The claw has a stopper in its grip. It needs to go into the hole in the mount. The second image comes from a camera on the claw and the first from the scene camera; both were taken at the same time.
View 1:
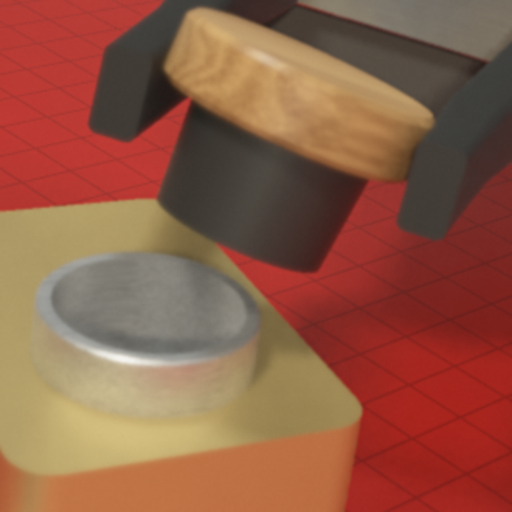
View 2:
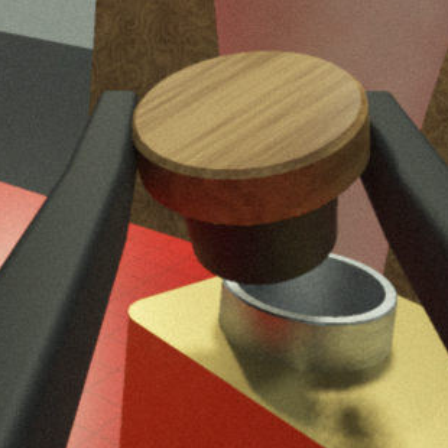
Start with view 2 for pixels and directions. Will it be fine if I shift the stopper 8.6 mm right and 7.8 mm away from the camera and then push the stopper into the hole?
No. Swing the stopper's back end 10.0 degrees right and 19.1 degrees away from the camera, pivoting on its bottom. Then make that move, and guide it straight in.

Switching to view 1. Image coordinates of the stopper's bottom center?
(238, 232)

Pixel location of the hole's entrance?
(149, 303)

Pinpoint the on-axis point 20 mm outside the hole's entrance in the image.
(164, 173)

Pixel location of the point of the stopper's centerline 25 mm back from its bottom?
(312, 68)

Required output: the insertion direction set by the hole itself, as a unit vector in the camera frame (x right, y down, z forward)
[-0.15, 0.89, 0.43]

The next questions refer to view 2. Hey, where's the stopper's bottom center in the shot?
(263, 234)

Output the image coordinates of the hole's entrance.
(309, 281)

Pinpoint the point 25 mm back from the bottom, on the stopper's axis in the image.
(247, 109)

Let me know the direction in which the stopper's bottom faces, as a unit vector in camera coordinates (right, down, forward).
[0.15, 0.88, 0.46]

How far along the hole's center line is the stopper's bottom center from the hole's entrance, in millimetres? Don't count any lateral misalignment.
10.7 mm

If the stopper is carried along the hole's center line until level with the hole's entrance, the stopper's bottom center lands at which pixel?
(257, 293)

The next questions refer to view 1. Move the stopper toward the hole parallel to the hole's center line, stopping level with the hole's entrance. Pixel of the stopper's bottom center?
(229, 300)

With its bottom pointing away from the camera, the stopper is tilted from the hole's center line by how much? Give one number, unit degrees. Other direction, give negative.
-13.9

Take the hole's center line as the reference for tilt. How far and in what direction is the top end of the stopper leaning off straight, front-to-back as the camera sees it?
13.9° away from the camera
